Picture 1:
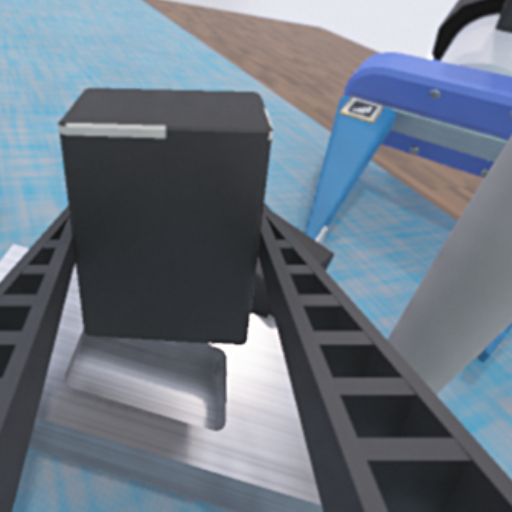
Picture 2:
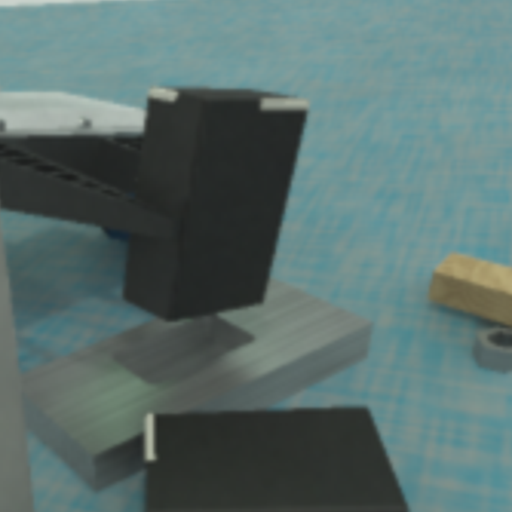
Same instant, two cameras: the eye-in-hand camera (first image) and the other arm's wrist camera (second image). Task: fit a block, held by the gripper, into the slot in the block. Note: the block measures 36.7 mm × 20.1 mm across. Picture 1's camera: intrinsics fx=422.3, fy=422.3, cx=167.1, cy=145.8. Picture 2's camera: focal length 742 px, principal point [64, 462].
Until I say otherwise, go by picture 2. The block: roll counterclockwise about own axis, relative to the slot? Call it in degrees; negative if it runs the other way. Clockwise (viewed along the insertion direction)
4

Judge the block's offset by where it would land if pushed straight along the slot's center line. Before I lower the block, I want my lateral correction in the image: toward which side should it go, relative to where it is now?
The left.

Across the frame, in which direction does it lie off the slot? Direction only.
right

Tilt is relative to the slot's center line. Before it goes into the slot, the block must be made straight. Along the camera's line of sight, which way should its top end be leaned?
Toward the camera

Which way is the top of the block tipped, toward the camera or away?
away

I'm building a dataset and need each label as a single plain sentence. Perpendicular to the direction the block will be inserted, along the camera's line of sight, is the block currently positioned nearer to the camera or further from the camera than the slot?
It is positioned nearer to the camera.

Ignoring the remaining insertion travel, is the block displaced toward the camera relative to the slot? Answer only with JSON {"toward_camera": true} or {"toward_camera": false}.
{"toward_camera": true}

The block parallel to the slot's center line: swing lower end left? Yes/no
No

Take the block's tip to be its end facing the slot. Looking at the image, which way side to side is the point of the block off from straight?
Left

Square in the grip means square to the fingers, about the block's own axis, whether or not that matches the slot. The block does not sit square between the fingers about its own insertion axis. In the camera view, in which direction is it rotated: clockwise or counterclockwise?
Clockwise

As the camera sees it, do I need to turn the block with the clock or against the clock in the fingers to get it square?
against
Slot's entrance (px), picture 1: [151, 365]
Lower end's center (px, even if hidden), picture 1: [167, 306]
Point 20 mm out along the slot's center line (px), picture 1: [170, 309]
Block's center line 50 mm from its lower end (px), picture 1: [167, 112]
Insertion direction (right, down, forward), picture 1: [-0.23, 0.86, 0.45]
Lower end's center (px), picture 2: [193, 301]
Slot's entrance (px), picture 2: [182, 346]
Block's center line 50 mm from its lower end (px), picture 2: [230, 99]
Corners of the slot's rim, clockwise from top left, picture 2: [106, 355], [209, 311], [260, 338], [152, 387]
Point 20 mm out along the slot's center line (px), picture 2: [182, 283]
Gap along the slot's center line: 16 mm
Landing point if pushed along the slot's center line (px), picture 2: [193, 352]
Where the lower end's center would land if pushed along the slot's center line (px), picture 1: [153, 349]

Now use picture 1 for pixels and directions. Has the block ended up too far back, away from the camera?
Yes

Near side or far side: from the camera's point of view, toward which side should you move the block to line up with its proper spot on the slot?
Near side
